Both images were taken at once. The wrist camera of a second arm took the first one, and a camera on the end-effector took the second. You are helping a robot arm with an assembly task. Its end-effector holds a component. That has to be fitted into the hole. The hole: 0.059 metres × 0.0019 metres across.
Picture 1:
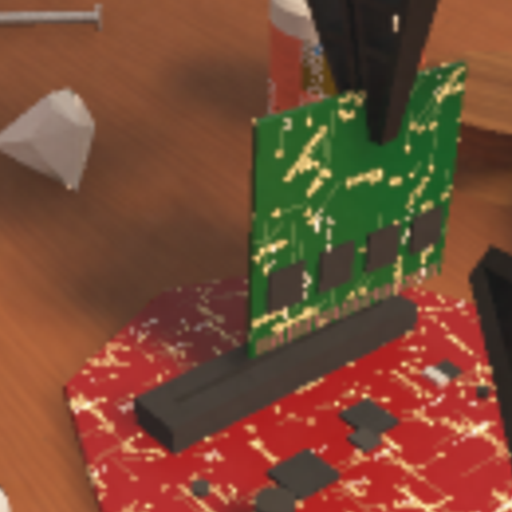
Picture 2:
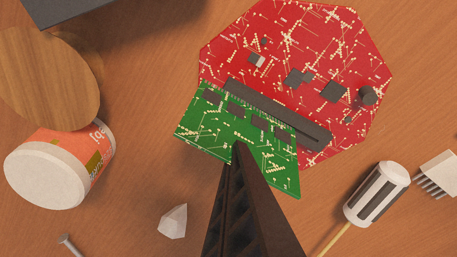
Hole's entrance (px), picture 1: (283, 348)
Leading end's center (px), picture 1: (348, 312)
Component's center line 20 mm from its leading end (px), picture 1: (355, 235)
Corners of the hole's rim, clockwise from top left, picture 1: (174, 398), (375, 299), (381, 303), (180, 403)
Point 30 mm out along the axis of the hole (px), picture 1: (285, 229)
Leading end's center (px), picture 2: (249, 105)
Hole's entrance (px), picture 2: (276, 119)
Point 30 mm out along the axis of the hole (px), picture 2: (277, 151)
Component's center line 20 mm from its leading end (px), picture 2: (246, 123)
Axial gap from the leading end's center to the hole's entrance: 2.2 mm
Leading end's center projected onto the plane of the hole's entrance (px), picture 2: (249, 103)
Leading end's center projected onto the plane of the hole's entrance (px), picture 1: (348, 320)
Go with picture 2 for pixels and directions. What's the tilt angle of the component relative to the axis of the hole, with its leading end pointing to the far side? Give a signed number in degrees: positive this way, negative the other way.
1
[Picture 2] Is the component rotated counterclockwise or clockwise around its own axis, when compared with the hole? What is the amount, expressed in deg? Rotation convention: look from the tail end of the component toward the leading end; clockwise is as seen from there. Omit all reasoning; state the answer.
0 degrees
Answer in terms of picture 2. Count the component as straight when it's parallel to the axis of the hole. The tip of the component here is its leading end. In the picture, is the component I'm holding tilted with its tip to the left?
No
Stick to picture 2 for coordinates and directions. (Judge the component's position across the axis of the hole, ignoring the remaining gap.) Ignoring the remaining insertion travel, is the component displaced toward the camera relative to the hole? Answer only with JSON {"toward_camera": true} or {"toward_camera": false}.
{"toward_camera": true}
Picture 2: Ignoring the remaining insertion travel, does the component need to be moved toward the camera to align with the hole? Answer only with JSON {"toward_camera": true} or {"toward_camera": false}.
{"toward_camera": false}
